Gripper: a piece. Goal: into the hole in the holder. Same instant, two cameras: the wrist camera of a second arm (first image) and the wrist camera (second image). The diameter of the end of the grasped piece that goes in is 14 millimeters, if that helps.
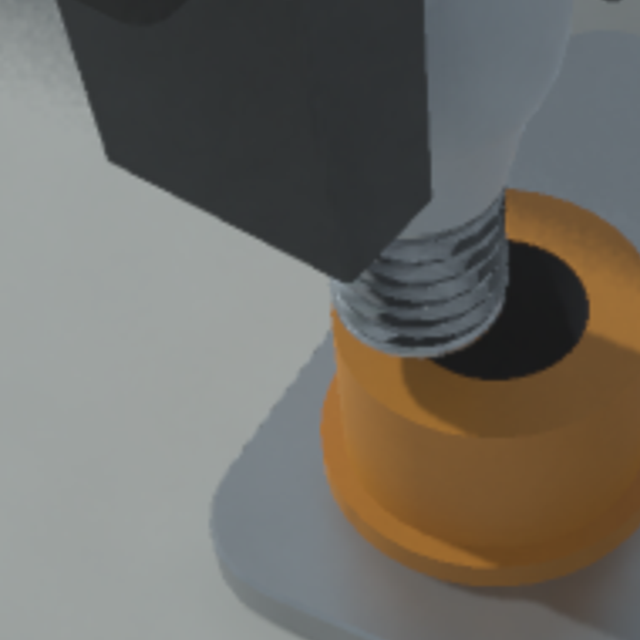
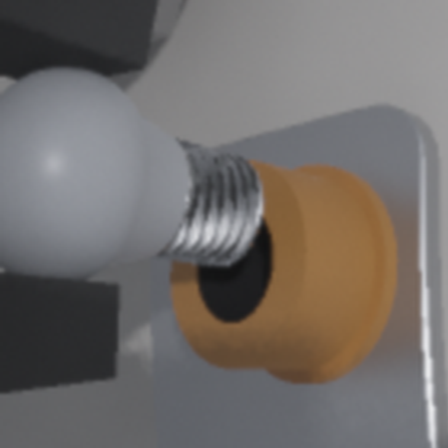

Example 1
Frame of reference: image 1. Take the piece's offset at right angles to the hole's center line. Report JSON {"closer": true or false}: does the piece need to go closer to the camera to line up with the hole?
{"closer": false}

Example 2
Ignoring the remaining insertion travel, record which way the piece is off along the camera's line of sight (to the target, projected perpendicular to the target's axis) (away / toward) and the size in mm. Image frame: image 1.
Toward, 3 mm

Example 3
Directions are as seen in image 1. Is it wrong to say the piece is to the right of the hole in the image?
Yes

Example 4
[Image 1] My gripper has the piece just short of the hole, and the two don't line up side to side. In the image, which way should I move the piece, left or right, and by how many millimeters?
Right, 6 mm

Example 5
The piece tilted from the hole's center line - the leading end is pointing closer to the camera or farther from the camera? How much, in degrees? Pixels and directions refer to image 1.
0°
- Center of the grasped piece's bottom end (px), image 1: x=419, y=295
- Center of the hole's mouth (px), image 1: x=495, y=307
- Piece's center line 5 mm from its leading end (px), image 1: x=416, y=250
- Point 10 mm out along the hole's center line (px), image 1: x=495, y=220
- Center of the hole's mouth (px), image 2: x=233, y=263
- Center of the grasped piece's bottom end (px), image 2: x=228, y=211
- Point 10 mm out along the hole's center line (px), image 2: x=181, y=256
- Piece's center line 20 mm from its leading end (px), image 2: x=114, y=188
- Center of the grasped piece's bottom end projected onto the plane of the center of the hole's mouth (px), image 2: x=254, y=216
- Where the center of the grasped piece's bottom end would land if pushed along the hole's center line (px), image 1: x=421, y=337

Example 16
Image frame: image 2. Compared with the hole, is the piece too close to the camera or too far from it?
Too close

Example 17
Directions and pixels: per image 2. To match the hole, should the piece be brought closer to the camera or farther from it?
Farther

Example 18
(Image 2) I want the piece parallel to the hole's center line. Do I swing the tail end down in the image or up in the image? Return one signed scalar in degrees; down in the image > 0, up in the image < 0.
0
